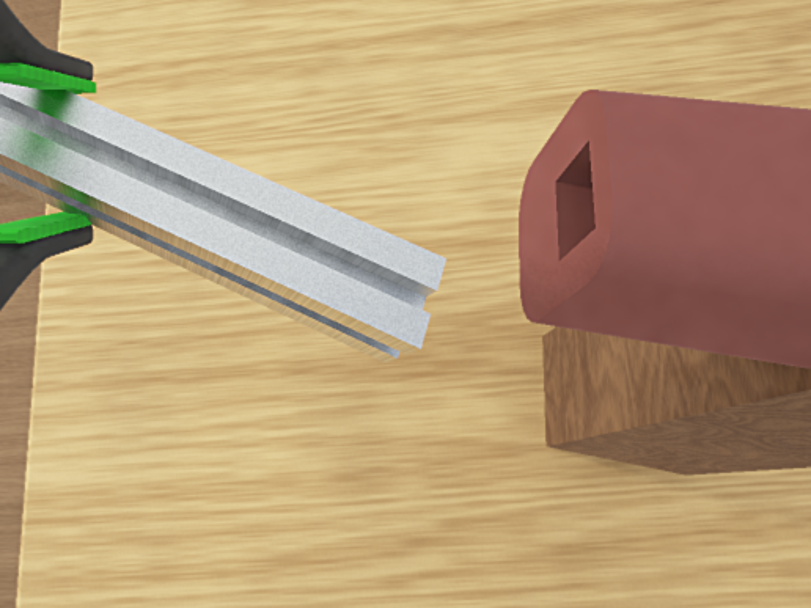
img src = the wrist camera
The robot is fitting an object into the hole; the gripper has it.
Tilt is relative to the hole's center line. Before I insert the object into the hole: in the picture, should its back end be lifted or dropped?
Dropped

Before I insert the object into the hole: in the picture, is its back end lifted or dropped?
Lifted

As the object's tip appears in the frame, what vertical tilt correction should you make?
Tip tilted up

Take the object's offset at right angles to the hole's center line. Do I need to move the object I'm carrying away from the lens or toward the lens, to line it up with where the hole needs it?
I need to move it away from the lens.

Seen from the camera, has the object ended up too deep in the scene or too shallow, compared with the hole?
Too shallow

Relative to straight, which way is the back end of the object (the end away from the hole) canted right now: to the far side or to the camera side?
Camera side

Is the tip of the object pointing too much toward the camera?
No

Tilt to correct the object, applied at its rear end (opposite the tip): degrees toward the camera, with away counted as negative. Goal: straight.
-7.0°

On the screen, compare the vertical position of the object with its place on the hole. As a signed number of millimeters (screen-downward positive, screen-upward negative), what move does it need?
-21.6 mm

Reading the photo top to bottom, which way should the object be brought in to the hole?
Toward the top

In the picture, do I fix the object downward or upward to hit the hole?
Fix it upward in the picture.
